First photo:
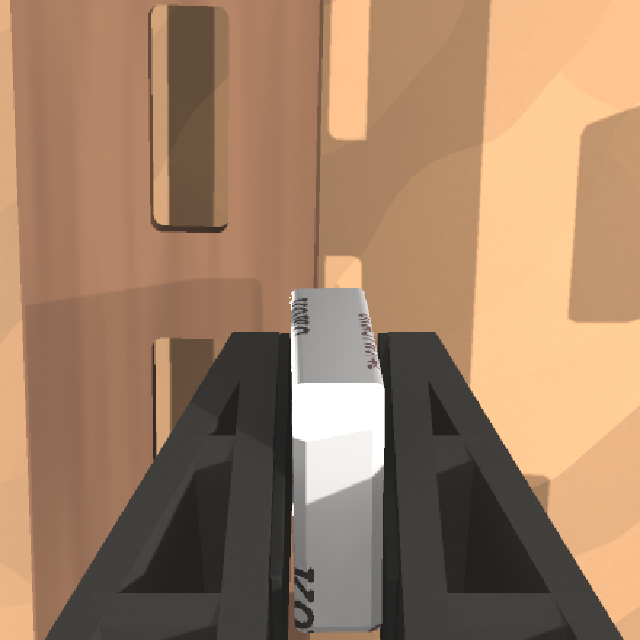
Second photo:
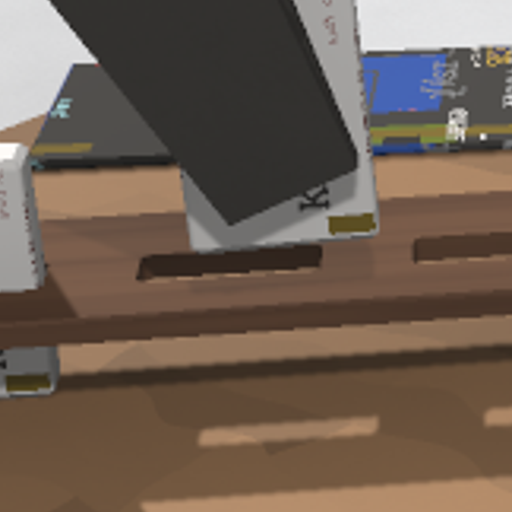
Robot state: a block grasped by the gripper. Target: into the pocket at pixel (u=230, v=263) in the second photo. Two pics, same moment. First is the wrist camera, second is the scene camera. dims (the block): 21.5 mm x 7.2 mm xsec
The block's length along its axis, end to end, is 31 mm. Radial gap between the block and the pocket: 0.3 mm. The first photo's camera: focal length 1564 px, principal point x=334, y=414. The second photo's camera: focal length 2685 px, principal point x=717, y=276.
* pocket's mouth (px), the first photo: x=190, y=440
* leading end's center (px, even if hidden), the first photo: x=327, y=392
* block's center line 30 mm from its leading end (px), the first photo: x=338, y=509
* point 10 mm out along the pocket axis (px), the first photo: x=182, y=473
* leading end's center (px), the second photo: x=287, y=236
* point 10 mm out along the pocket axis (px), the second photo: x=221, y=187
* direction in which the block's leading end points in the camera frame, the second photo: [0.05, 0.89, 0.45]
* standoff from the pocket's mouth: 9.3 mm
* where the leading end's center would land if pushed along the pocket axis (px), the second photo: x=294, y=309
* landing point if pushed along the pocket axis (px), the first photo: x=327, y=365
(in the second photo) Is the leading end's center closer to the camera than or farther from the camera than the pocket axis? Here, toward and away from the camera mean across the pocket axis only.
closer
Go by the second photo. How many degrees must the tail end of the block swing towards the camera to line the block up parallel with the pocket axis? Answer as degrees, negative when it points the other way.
-1
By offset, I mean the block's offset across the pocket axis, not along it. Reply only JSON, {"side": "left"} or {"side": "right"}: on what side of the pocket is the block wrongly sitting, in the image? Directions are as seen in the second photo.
{"side": "right"}
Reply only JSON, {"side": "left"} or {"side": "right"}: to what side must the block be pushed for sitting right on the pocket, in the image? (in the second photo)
{"side": "left"}
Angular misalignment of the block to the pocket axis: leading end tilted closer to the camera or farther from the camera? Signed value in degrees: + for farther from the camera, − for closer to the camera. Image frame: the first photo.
-1
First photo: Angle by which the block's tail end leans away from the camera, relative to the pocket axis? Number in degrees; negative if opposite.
1
